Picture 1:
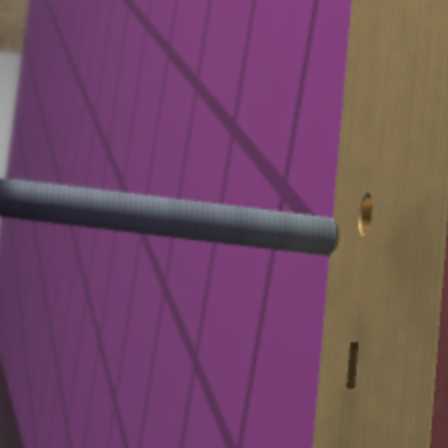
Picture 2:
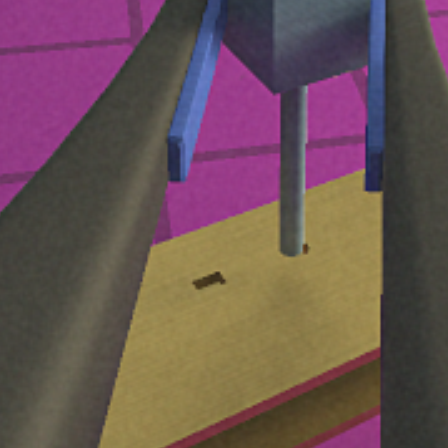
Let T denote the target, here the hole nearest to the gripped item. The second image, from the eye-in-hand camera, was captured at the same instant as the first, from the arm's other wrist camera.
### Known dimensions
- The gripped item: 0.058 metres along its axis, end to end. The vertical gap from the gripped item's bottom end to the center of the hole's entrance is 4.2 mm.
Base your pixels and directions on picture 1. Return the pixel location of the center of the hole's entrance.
(365, 214)

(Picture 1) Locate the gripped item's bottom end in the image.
(335, 237)

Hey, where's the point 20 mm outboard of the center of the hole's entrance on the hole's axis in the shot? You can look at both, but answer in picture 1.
(182, 192)

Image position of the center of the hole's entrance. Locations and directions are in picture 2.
(294, 248)

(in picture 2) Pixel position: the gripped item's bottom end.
(291, 250)

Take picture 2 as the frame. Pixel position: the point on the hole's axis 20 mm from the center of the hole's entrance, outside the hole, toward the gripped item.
(296, 153)

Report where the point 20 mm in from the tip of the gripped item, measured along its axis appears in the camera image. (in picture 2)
(292, 152)

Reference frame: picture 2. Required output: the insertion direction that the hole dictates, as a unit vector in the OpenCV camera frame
[-0.04, 0.89, 0.45]

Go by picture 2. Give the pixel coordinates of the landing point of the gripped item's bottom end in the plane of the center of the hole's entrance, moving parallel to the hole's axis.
(290, 270)

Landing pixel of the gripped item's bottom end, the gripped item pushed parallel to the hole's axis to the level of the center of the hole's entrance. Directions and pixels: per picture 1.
(374, 242)

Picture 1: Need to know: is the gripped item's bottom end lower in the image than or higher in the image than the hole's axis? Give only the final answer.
lower

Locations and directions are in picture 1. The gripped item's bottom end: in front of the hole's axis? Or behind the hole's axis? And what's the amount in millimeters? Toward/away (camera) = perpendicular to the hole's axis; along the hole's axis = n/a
4.5 mm in front

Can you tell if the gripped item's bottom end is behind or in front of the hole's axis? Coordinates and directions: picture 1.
in front
